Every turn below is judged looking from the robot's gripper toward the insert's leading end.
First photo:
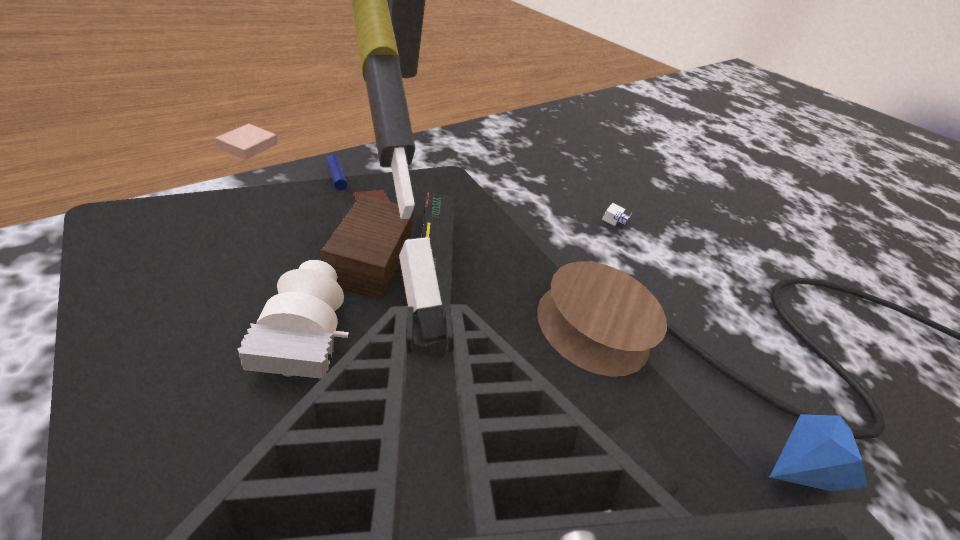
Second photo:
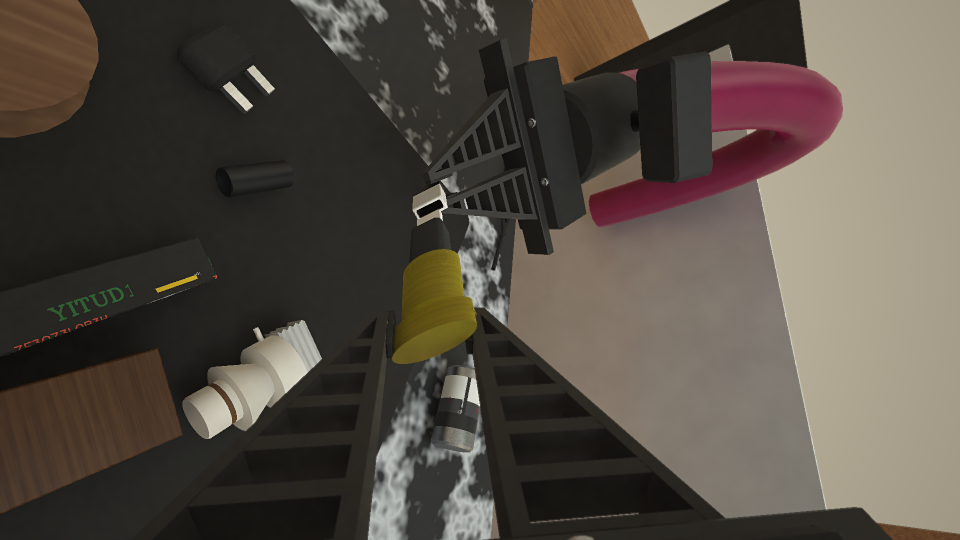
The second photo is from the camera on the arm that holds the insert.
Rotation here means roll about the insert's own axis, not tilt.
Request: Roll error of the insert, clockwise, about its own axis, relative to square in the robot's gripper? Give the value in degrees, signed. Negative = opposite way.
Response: -27
